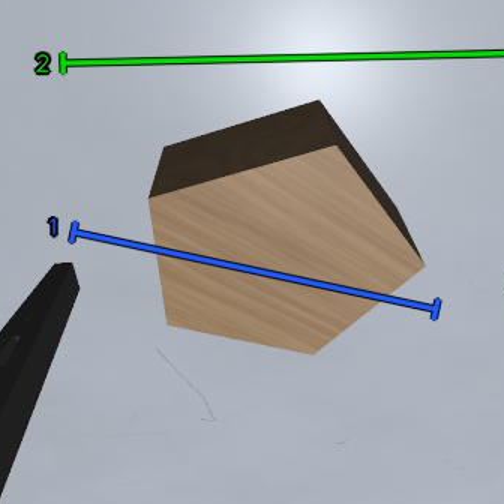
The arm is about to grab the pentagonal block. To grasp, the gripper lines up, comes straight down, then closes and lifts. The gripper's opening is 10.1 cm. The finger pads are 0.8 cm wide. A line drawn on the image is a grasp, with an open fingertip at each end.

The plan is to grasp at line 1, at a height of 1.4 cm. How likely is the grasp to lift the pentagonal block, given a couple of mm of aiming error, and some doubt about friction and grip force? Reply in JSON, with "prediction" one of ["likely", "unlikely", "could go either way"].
{"prediction": "likely"}
